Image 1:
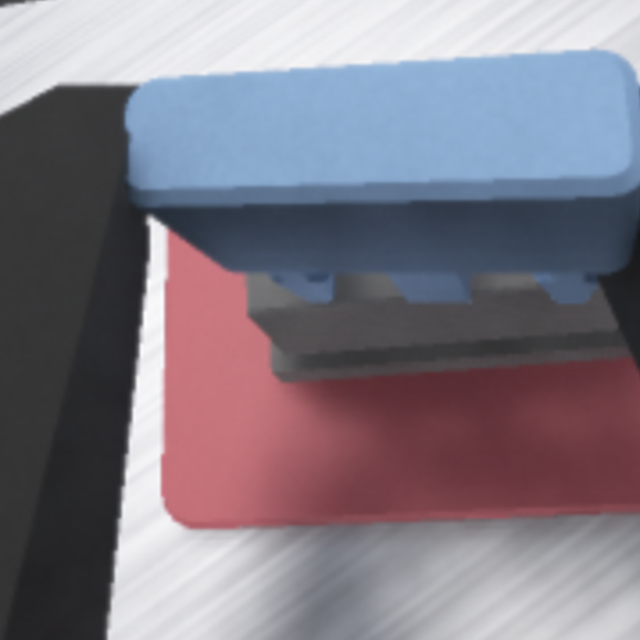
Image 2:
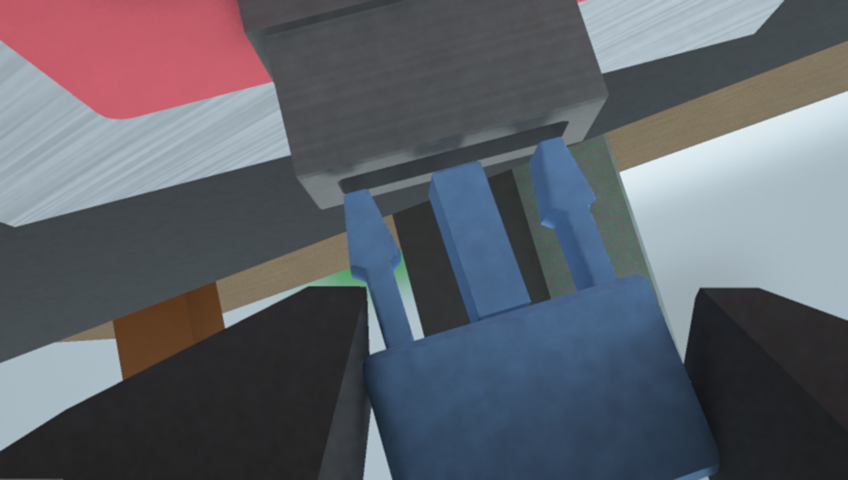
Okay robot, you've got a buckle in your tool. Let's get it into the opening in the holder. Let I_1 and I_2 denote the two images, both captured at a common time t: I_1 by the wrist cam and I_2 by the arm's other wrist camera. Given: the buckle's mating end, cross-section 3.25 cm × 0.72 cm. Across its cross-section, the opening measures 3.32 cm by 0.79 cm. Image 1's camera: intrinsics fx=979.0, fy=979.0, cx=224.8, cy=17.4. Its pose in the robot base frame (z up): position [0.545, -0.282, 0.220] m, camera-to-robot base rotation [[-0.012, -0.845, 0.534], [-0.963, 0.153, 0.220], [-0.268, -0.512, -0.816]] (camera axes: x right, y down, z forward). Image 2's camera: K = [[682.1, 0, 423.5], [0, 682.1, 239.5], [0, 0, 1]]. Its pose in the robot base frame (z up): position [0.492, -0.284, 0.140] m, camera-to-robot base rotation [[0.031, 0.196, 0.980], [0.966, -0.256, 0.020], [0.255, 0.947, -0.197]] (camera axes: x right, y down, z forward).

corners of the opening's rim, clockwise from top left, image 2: (335,180), (570,118), (561,138), (344,195)
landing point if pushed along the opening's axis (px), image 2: (443,145)
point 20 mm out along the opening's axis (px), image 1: (401,153)
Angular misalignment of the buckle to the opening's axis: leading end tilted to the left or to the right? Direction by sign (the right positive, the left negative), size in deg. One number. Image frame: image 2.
-3.0
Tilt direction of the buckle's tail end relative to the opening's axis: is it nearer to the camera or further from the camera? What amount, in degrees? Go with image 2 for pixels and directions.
nearer, 4.0°
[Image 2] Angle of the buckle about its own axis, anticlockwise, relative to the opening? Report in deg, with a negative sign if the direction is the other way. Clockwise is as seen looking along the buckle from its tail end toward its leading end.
-6.2
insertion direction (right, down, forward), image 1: [0.27, 0.51, 0.82]
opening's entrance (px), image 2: (453,158)
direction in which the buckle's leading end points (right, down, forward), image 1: [0.31, 0.44, 0.84]
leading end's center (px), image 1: (438,268)
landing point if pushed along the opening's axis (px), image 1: (442,280)
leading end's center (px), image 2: (452,175)
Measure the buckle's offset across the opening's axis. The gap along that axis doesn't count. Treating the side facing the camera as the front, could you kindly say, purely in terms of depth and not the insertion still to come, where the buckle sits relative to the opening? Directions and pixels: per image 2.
In front of it
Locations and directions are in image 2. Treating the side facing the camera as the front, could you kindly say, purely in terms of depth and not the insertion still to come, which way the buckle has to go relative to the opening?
Toward the back
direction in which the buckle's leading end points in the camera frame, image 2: [-0.30, -0.92, 0.27]
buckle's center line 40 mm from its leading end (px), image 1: (369,144)
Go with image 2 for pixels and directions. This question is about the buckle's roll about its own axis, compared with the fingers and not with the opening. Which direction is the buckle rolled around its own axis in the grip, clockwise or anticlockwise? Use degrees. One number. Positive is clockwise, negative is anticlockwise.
3.7
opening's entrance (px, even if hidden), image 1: (422,223)
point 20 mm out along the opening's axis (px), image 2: (492,293)
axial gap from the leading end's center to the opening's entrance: 4.3 mm
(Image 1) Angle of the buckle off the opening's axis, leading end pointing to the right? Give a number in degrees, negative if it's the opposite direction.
3.3
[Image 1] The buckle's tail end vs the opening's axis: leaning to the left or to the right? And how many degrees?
left, 3.3°
